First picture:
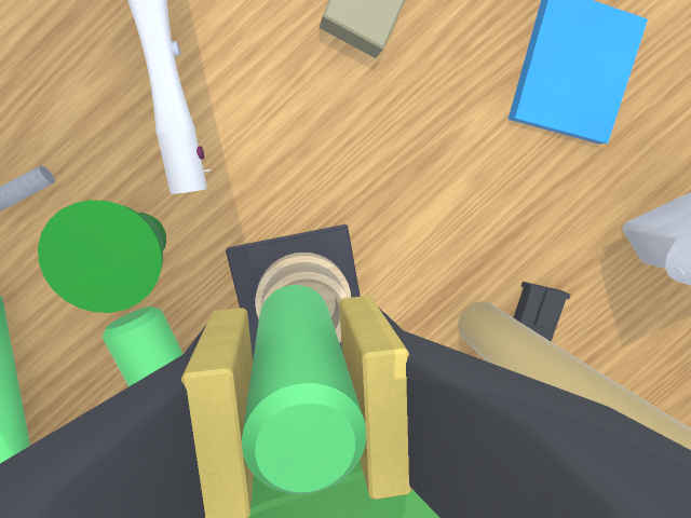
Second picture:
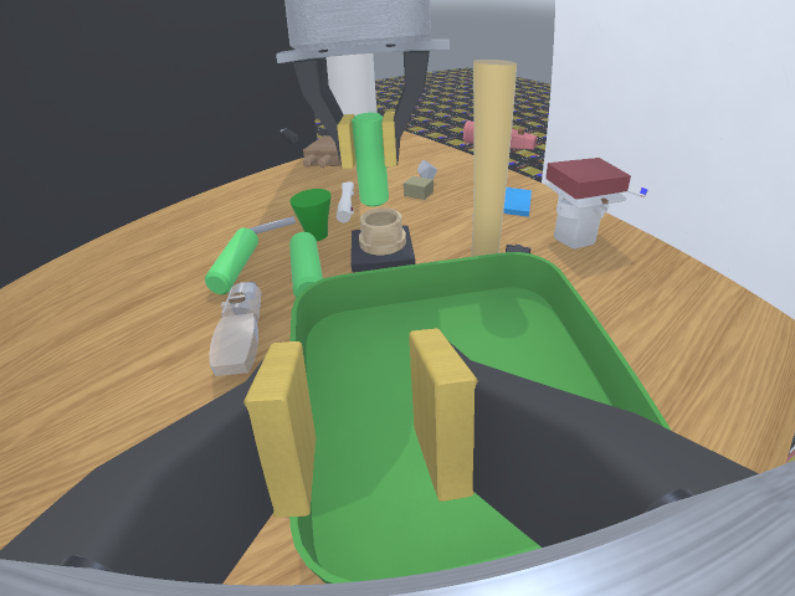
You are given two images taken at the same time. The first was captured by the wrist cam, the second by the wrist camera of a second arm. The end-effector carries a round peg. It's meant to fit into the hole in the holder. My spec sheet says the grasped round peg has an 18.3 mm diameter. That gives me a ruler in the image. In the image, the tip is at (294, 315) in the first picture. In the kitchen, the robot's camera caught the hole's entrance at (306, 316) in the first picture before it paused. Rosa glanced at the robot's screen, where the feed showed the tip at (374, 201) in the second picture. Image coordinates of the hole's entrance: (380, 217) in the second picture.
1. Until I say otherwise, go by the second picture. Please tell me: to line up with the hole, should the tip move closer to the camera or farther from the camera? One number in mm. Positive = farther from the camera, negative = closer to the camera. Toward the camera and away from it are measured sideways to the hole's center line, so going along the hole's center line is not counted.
-4.3
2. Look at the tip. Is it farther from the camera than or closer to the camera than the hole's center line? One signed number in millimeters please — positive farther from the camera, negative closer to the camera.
+4.3
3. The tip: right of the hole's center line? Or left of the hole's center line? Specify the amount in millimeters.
2.9 mm left
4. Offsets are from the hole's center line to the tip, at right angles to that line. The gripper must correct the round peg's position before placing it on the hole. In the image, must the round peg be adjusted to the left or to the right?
To the right
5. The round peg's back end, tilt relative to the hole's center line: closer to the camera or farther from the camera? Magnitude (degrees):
0°
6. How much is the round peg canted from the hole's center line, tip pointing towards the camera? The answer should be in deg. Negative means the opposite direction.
0
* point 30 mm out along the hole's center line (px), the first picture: (313, 361)
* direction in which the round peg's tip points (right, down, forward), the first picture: [-0.14, -0.21, 0.97]
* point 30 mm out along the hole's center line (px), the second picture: (377, 173)
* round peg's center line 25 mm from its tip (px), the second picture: (371, 165)
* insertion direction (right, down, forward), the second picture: [0.04, 0.78, 0.63]
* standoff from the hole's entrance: 9.3 mm
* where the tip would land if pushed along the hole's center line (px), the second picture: (375, 214)
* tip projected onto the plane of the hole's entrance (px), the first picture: (293, 305)
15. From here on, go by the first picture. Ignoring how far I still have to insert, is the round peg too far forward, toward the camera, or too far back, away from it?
It's too far forward.
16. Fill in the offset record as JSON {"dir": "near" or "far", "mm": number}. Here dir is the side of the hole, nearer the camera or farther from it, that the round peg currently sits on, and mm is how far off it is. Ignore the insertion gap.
{"dir": "near", "mm": 4.0}
